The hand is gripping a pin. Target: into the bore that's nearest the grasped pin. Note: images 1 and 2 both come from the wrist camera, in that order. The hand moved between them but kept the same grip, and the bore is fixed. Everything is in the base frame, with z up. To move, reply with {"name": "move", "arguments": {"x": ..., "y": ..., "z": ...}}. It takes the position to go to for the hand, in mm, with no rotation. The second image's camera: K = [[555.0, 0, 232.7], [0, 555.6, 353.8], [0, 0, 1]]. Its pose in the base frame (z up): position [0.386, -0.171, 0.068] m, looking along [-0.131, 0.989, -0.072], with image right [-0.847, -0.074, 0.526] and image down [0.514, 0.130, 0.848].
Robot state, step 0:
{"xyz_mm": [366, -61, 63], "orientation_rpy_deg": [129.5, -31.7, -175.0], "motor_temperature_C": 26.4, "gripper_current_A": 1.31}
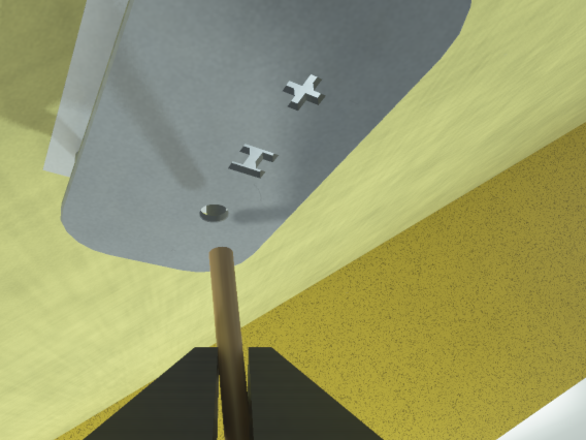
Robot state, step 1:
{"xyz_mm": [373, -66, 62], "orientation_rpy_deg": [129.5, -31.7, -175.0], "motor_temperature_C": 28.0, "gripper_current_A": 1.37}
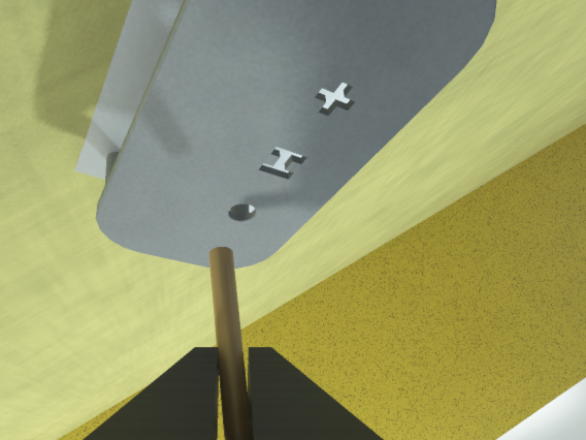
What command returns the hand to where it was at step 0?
{"name": "move", "arguments": {"x": 366, "y": -61, "z": 63}}
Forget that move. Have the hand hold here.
{"name": "move", "arguments": {"x": 373, "y": -66, "z": 62}}
